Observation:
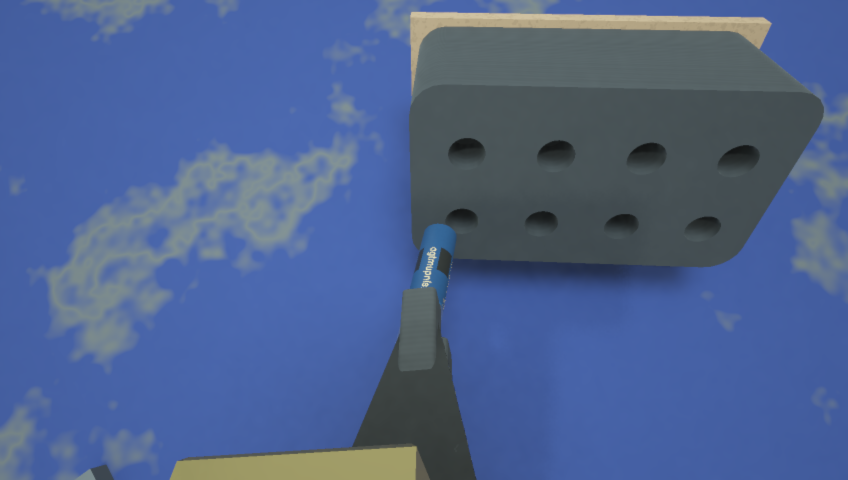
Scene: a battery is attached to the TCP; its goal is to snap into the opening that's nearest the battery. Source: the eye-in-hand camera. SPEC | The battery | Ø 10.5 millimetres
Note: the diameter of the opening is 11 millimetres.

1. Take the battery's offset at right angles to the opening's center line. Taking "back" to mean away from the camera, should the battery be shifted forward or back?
back
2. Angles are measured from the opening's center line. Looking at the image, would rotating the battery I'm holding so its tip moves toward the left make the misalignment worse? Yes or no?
No
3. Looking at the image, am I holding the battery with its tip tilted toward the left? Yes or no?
No
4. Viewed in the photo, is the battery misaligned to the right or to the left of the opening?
Left
